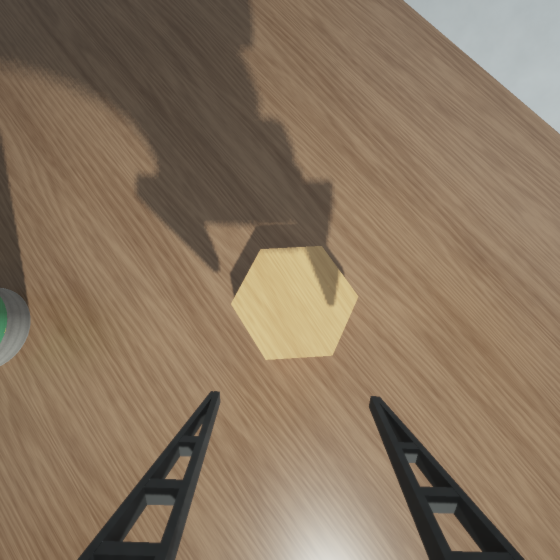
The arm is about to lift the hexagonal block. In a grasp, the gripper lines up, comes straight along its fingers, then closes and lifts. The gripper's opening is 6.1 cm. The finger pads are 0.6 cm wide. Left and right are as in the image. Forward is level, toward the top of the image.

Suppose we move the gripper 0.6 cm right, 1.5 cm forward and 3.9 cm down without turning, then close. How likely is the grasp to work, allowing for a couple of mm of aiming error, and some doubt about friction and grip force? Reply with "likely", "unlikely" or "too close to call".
unlikely

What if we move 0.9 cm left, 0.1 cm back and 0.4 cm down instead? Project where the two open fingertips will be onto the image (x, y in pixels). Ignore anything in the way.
[199, 398] and [344, 403]

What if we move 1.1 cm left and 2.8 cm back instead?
[188, 474] and [346, 478]

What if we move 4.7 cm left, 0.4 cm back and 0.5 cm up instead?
[92, 412] and [251, 417]

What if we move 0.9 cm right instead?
[241, 396] and [390, 401]

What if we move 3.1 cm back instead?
[216, 484] and [375, 489]

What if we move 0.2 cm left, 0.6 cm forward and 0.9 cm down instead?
[221, 378] and [358, 382]

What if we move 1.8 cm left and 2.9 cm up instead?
[137, 420] and [343, 426]
